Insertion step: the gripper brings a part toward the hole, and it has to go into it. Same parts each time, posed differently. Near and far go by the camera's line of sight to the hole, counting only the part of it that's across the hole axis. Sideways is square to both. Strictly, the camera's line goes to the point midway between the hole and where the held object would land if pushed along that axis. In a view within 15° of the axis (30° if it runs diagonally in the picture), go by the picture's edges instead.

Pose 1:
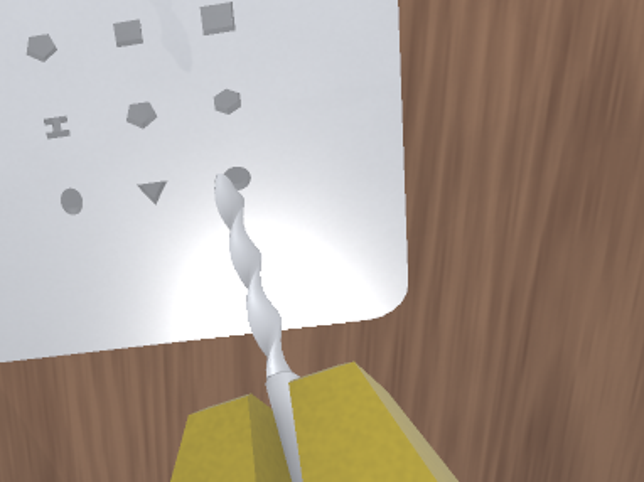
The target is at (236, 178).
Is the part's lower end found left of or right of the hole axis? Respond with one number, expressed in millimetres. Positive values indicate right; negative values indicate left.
-2
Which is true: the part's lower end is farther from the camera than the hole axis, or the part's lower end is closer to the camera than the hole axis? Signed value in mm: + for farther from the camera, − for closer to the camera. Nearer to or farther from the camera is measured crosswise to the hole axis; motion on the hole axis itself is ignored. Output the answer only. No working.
-9
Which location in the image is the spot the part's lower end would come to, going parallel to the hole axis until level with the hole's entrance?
(208, 136)

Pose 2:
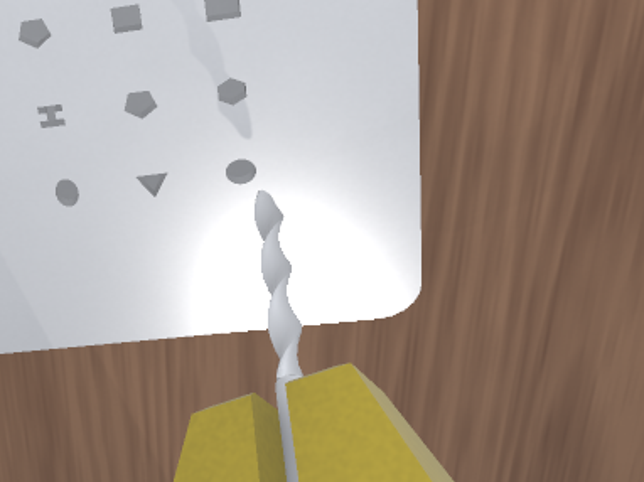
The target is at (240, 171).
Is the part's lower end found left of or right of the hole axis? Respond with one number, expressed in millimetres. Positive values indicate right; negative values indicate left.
2
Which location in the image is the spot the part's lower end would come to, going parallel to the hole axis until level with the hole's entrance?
(256, 170)

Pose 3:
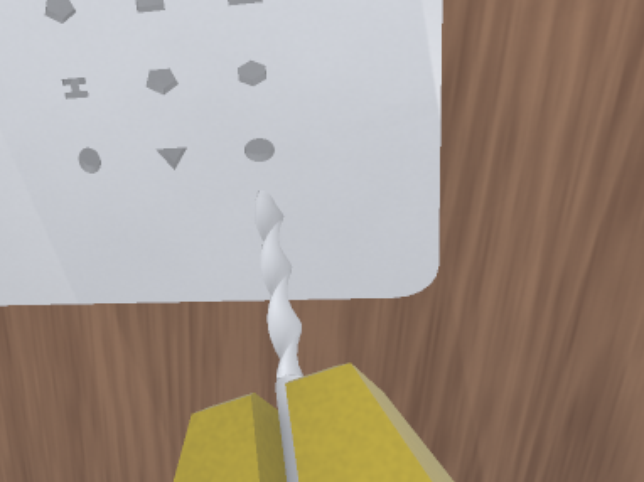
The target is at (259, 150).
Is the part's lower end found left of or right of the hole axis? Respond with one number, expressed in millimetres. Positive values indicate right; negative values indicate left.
0
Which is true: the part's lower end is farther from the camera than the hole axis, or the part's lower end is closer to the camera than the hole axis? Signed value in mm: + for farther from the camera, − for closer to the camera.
0
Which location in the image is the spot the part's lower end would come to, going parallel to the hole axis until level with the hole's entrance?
(259, 150)

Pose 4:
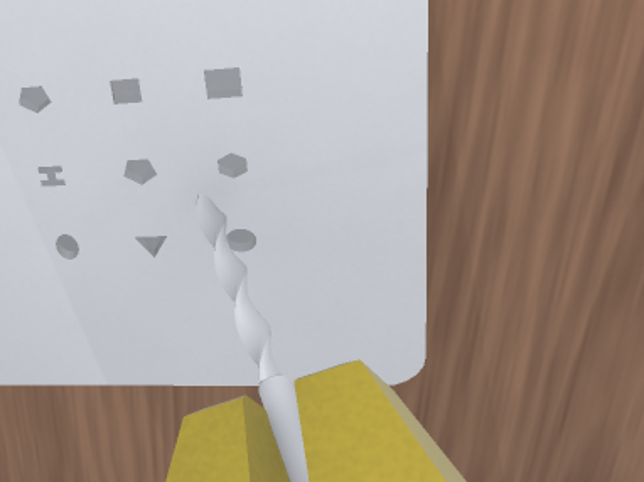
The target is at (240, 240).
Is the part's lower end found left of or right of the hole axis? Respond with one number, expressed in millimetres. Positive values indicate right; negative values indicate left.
-4
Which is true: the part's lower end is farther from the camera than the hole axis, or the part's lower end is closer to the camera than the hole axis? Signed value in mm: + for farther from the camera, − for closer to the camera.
-9
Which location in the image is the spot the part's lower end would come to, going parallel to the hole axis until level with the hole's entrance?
(205, 193)

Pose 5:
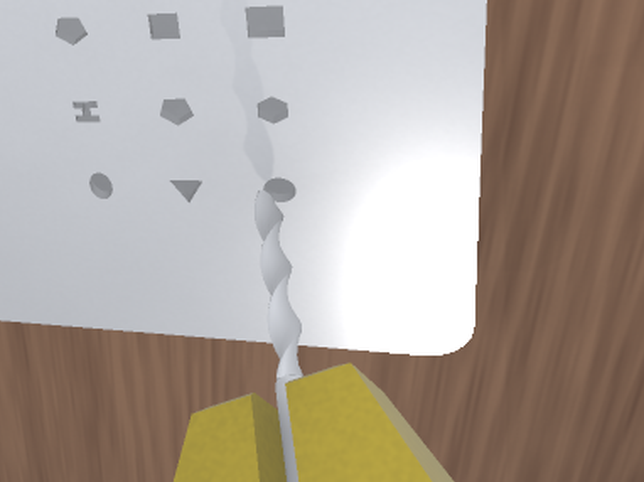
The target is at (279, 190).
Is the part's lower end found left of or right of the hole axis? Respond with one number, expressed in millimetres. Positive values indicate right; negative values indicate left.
-2
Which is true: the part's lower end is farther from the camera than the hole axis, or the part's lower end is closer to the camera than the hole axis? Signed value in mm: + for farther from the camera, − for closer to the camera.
0
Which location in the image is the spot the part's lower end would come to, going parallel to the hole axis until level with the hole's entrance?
(267, 187)

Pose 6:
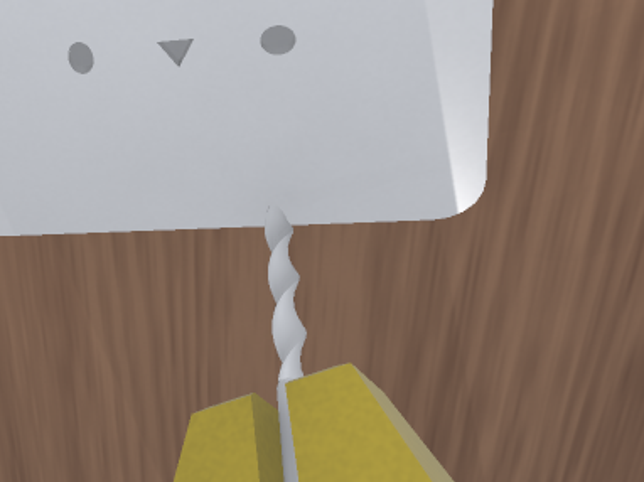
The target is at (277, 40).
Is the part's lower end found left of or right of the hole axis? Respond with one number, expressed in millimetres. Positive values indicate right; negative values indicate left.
-4
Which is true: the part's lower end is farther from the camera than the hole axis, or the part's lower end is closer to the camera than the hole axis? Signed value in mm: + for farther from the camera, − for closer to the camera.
26
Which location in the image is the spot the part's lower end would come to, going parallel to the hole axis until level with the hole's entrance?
(275, 202)

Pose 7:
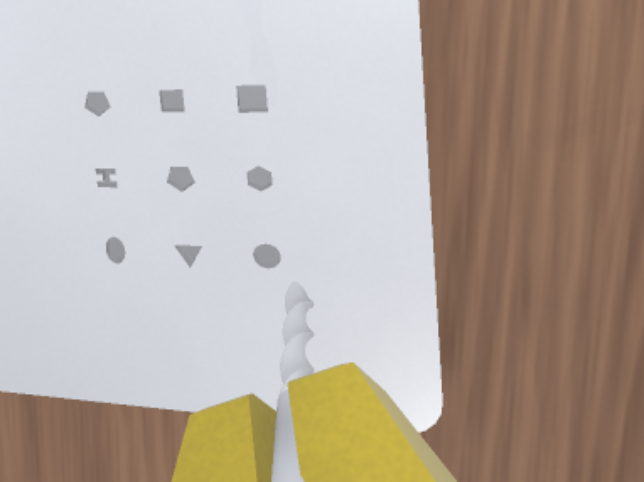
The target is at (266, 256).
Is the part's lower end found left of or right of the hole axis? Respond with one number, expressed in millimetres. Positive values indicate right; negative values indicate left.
5
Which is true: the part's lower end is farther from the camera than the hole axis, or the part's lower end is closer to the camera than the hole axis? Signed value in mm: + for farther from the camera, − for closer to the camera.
-6
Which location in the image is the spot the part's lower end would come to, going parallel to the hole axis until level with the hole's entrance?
(305, 229)

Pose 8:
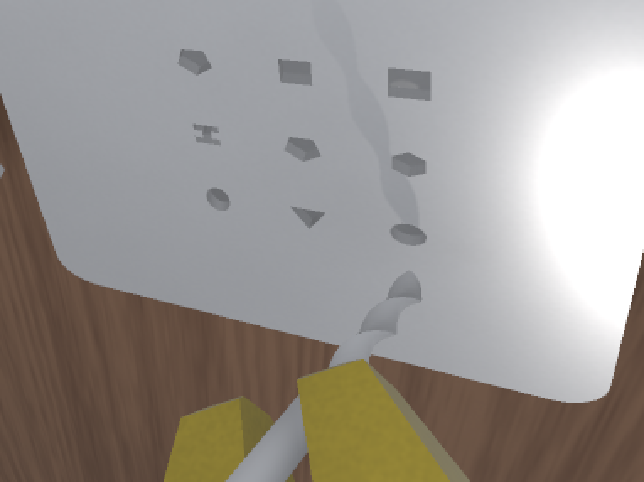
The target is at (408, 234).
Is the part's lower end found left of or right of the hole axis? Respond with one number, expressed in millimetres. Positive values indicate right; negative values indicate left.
2
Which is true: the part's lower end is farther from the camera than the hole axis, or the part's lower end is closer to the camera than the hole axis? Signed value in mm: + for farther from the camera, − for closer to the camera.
3
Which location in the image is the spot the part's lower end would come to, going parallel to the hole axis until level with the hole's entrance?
(418, 252)
